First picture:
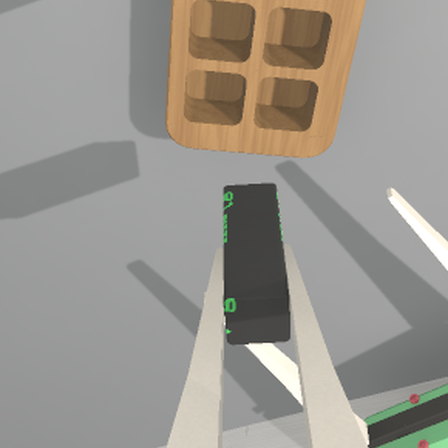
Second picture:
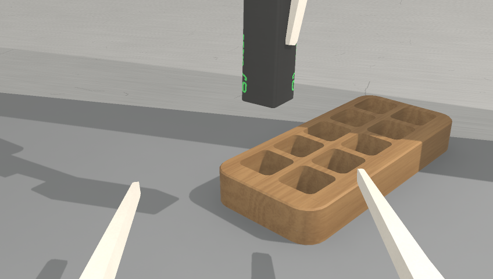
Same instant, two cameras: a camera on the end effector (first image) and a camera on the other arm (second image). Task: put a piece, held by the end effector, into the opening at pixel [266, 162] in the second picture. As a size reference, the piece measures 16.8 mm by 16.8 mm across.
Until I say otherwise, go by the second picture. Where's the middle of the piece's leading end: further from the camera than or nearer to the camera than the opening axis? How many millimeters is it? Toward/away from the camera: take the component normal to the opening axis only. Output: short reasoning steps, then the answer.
The second picture: tip at (267, 99), opening at (266, 162)
The first picture: tip at (250, 205), opening at (214, 98)
Let g be the gap along the axis, d the offset away from the second picture's camera, and s the offset to the right in the second picture
s ≈ 0.5 mm
In the second picture it looks 26.6 mm out along the axis: 0.88 g + 0.47 d = 26.6
In the first picture it looks 33.0 mm out along the axis: 0.5 g - 0.68 d - 0.54 s = 33.0
Solving: g = 40.5 mm, d = -19.2 mm
Answer: nearer, 19.2 mm
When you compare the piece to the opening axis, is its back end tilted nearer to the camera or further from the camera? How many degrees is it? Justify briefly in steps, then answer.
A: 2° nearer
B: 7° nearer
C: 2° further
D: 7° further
Tip at (267, 99)
30 mm back along its center line: (270, 29)
If it were straight, that would be at (267, 29)
The difference has a component of 0.6 px further from the camera
At about 0.6 px/mm, that's 0.6 / 0.6 = 1.0 mm
Its back end leans asin(1.0 / 30) = 2° that way, so its tip points nearer to the camera
Answer: C
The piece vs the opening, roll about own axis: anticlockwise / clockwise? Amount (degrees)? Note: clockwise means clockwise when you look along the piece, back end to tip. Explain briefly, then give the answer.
Across its tip, its midline runs from (252, 95) to (283, 103)
Matched to the opening, that would run from (254, 95) to (282, 104)
So it's rolled about 10° anticlockwise
Answer: anticlockwise, 10°
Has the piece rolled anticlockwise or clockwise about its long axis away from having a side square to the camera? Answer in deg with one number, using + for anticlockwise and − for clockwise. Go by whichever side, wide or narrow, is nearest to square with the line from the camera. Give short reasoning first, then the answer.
Across its tip, its midline runs from (252, 95) to (283, 103)
Square to the camera, that would run from (249, 98) to (286, 100)
So it's rolled about 32° clockwise
Answer: -32
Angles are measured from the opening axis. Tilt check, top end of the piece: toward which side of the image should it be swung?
Left
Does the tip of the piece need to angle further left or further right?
Further right
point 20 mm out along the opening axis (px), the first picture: (213, 129)
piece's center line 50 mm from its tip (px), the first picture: (257, 318)
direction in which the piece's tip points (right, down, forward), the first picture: [-0.03, -0.58, 0.81]
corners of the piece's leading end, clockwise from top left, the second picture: (241, 100), (262, 91), (293, 98), (273, 108)
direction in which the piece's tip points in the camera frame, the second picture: [-0.02, 0.92, 0.40]
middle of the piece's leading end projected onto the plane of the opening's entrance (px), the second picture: (267, 181)
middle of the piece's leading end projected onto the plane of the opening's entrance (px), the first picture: (247, 135)
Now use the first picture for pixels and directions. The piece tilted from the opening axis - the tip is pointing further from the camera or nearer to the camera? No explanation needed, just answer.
further
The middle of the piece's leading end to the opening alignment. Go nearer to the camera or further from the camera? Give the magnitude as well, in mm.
nearer, 15.5 mm
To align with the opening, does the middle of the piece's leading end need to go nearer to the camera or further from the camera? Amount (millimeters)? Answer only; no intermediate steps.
nearer, 15.5 mm
